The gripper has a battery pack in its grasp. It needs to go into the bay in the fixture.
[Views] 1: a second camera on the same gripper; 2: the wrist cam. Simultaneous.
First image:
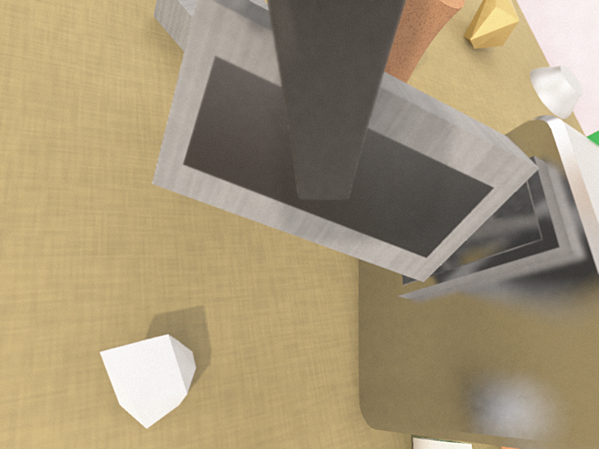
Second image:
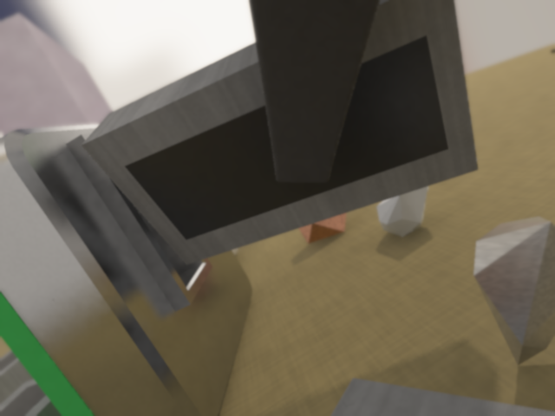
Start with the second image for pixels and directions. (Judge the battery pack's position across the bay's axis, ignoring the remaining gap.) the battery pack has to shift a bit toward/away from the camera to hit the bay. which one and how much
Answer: away, 3.8 mm
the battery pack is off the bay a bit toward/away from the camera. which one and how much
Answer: toward, 3.8 mm
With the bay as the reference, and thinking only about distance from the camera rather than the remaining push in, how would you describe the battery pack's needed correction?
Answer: Further from the camera
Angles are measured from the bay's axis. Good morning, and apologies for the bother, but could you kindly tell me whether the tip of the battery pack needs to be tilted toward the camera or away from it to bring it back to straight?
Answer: Toward
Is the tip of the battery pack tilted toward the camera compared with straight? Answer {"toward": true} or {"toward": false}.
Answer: {"toward": false}
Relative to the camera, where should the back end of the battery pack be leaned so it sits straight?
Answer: Away from the camera
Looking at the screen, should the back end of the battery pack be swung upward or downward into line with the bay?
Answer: upward
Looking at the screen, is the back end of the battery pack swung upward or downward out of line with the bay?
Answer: downward
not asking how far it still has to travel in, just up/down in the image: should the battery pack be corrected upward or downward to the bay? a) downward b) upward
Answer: a
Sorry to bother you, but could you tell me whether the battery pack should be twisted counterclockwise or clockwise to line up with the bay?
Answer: Clockwise
